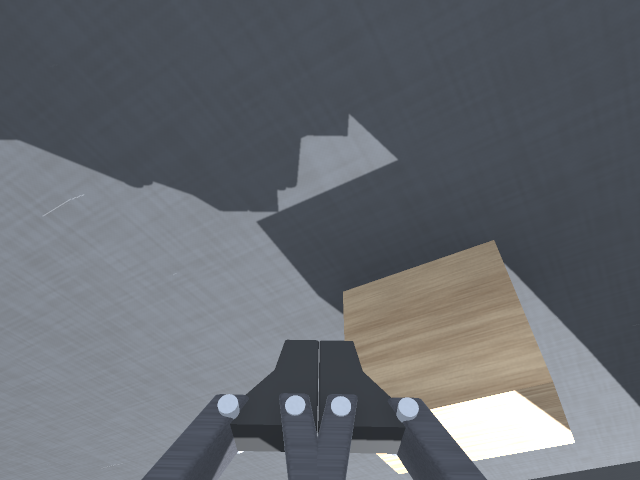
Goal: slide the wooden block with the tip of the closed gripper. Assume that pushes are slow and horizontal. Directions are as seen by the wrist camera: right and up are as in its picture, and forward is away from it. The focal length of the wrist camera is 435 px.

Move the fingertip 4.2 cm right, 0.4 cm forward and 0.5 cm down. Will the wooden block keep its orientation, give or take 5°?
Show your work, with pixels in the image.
The push goes from [319, 355] to [469, 369].
In the image, it goes mostly right.
The center of mass is at [445, 358]. Projected to the push's height, it's at [454, 398].
The push's line passes above the center of mass.
Pushing right, above the center of mass, turns it clockwise.
Answer: No.

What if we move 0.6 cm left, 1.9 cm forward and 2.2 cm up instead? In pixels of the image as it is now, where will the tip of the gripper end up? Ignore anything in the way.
[300, 270]

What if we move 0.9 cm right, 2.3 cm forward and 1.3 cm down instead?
[347, 376]

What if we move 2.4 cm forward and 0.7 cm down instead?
[319, 356]

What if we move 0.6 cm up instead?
[319, 332]

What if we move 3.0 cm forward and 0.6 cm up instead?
[319, 315]

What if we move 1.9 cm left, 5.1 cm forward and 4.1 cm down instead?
[270, 426]
